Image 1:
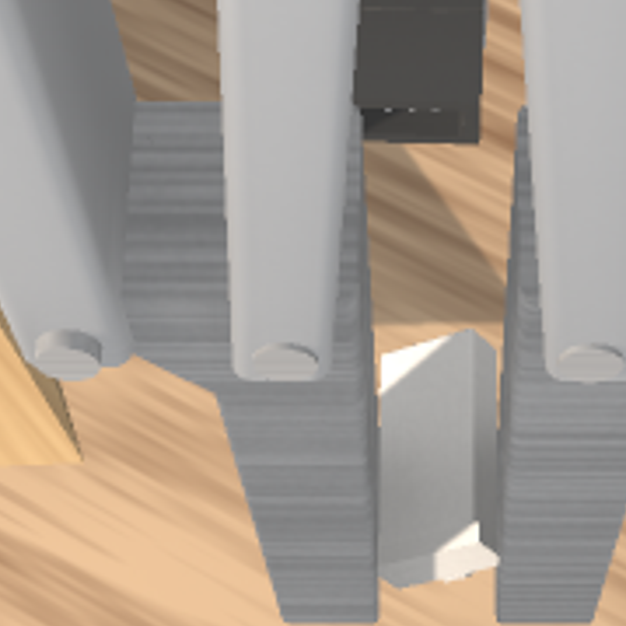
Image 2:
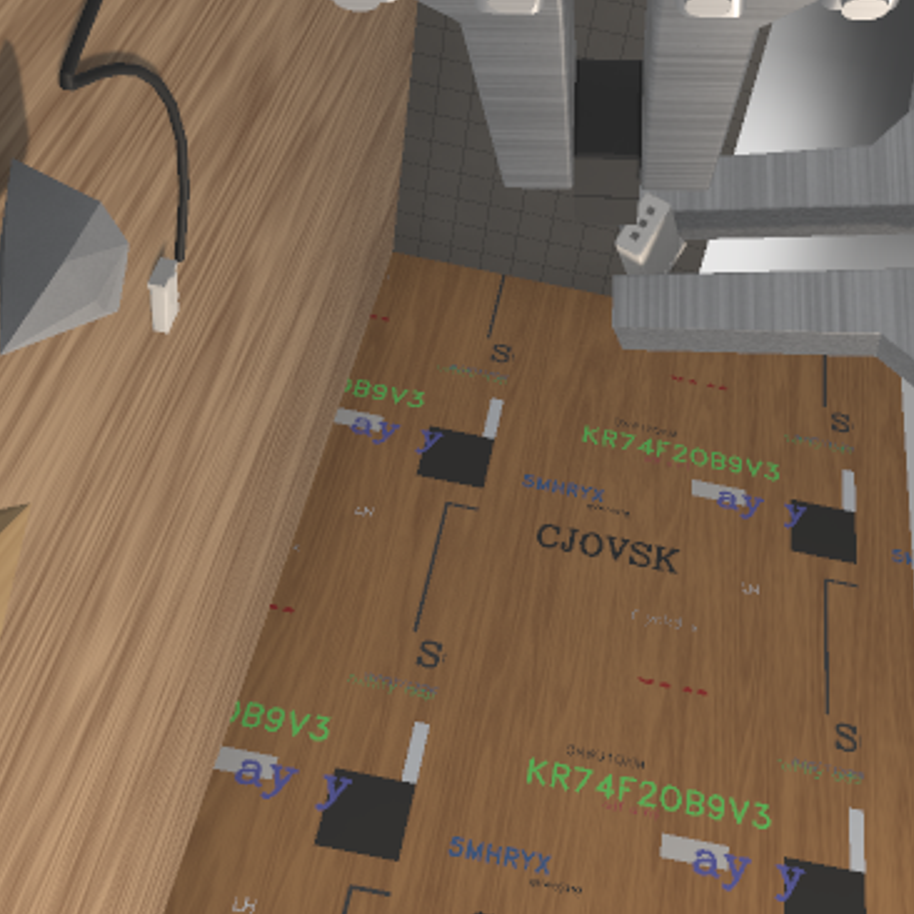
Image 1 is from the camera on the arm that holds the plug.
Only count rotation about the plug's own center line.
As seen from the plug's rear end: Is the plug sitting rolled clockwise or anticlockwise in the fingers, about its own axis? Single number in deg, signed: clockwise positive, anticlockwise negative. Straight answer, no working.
-30.7
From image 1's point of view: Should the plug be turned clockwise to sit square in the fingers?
Yes
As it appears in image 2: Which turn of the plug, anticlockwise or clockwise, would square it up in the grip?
Anticlockwise
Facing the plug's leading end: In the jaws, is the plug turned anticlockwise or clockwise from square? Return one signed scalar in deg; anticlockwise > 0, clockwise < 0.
-30.7
